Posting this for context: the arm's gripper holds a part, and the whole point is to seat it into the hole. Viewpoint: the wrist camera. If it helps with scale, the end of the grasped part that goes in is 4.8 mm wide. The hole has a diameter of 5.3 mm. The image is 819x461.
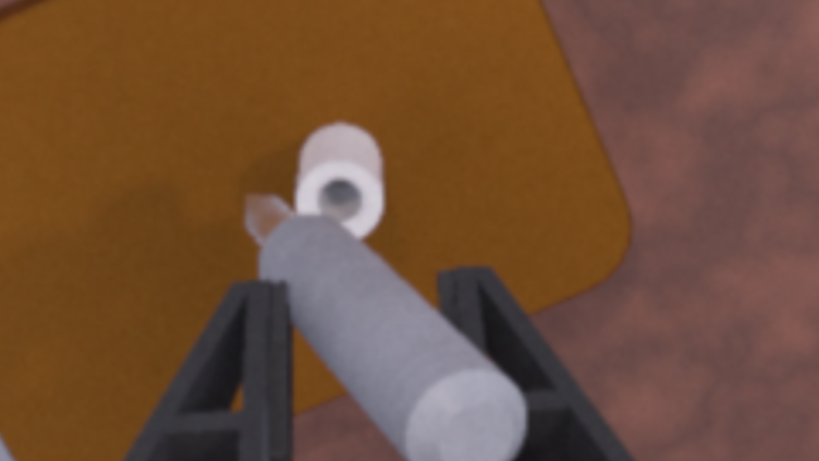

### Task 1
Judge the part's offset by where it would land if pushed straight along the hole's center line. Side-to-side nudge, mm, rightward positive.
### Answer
10.3 mm
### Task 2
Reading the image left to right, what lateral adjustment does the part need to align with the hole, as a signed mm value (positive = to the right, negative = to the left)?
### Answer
+10.3 mm
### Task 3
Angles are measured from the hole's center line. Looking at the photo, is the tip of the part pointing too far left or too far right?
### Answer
It's pointing too far left.
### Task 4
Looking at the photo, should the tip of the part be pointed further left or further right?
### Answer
It should be pointed further right.
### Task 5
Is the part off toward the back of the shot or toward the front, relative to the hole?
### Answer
Toward the front
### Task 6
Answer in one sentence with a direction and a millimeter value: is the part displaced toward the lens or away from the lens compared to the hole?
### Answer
It is displaced 0.8 mm toward the lens.
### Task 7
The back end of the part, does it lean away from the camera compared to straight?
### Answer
No
